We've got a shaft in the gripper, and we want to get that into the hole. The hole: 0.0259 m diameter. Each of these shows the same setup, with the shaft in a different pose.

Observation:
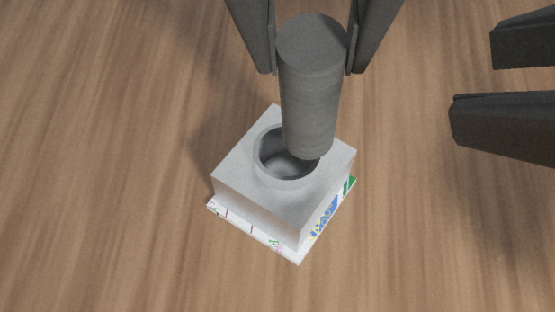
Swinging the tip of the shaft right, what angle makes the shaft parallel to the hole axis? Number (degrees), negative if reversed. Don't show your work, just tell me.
-4
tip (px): (308, 137)
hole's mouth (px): (287, 150)

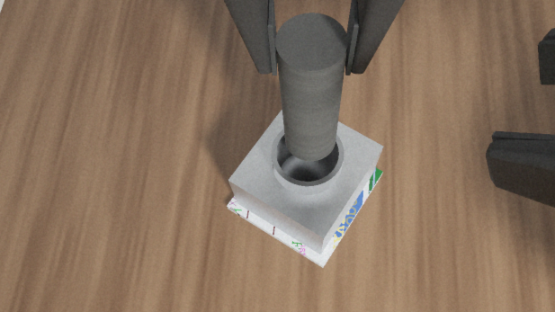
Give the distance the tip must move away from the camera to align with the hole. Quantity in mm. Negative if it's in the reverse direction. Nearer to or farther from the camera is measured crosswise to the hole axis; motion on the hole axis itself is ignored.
-6.3
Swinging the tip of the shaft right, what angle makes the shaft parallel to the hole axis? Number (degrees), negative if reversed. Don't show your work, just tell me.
-1
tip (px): (310, 138)
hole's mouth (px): (307, 152)

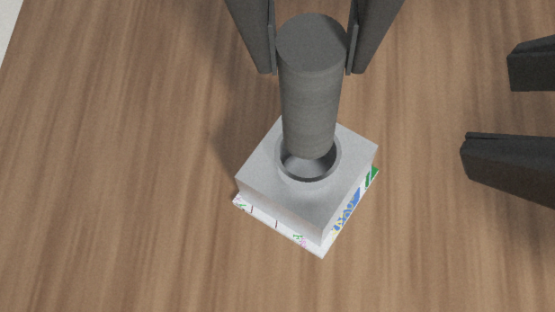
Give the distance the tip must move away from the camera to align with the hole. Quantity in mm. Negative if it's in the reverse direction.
0.0
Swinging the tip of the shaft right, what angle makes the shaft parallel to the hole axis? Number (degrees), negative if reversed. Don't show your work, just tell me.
0
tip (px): (308, 137)
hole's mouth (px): (307, 151)

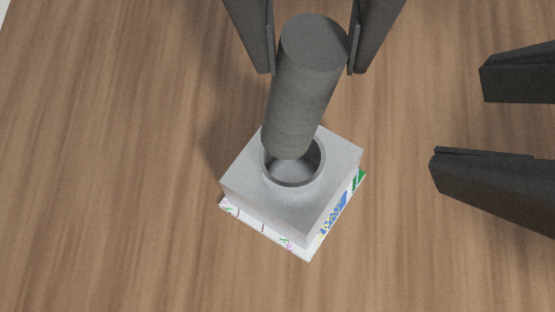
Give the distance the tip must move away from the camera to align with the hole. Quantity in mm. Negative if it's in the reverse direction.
-2.0
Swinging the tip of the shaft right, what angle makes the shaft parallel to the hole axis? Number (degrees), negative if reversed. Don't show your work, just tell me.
12
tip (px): (285, 137)
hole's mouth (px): (292, 156)

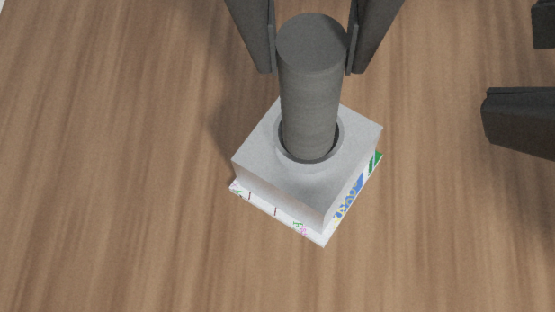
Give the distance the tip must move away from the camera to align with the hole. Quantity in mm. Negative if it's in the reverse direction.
2.9
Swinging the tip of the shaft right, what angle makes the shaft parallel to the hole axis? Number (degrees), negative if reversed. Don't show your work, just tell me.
0
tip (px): (308, 137)
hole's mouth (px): (308, 131)

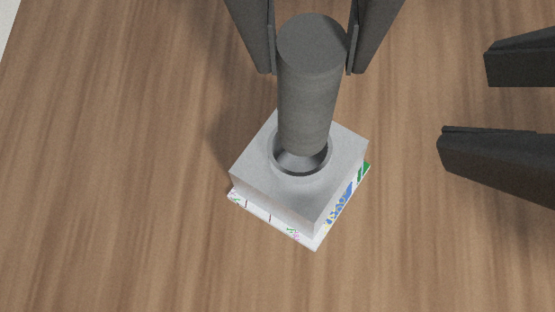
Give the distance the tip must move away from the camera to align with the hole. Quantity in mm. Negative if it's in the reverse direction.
2.7
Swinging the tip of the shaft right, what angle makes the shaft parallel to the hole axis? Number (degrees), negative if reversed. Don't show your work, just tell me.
3
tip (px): (302, 133)
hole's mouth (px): (299, 146)
